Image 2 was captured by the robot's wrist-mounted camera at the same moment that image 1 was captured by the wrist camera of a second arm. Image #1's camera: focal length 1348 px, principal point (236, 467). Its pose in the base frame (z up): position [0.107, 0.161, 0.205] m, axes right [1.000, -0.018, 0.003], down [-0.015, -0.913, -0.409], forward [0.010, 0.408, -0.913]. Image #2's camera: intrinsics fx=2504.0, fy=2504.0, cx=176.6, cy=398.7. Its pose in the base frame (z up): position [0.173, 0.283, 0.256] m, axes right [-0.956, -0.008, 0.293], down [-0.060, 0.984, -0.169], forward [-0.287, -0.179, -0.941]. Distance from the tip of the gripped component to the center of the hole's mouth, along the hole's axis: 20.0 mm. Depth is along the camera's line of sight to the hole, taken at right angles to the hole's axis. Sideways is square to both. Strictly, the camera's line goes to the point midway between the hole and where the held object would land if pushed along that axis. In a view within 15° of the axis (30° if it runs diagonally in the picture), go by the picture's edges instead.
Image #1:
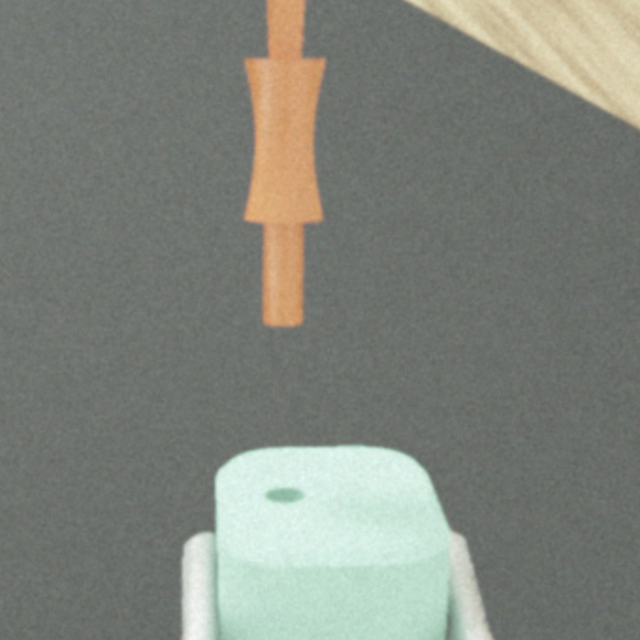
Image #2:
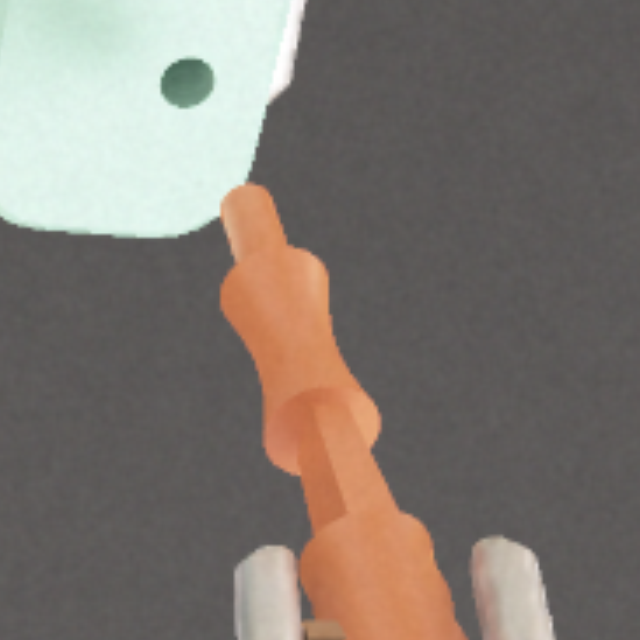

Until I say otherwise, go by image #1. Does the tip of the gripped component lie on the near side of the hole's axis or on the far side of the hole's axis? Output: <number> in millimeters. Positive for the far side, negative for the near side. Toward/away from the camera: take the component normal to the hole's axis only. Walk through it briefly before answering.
Image #1: tip at (282, 322), hole at (285, 495)
Image #2: tip at (245, 204), hole at (187, 83)
Let g be the gap along the axis, d the offset away from image #1's camera, and s the offset to the right in image #1
s ≈ -0.3 mm
In image #1 it looks 18.4 mm out along the axis: 0.92 g + 0.39 d = 18.4
In image #2 it looks 0.2 mm across the axis (right is positive): -0.6 d - 0.8 s = 0.2
Solving: g = 20.0 mm, d = 0.1 mm
Final answer: 0.1
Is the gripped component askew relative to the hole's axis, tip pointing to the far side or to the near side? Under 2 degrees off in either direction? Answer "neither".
Near side
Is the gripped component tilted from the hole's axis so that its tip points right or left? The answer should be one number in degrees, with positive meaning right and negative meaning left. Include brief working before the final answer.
Tip at (282, 322)
30 mm back along its center line: (285, 27)
If it were straight, that would be at (283, 27)
The difference has a component of 1.7 px right
At about 10.07 px/mm, that's 1.7 / 10.07 = 0.2 mm
Its rear end leans asin(0.2 / 30) = 0° that way
Final answer: 0
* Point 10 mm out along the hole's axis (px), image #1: (285, 411)
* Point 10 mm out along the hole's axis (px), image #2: (213, 140)
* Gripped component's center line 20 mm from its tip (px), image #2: (300, 368)
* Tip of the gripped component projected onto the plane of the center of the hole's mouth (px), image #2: (190, 85)
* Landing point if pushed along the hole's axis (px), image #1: (282, 494)
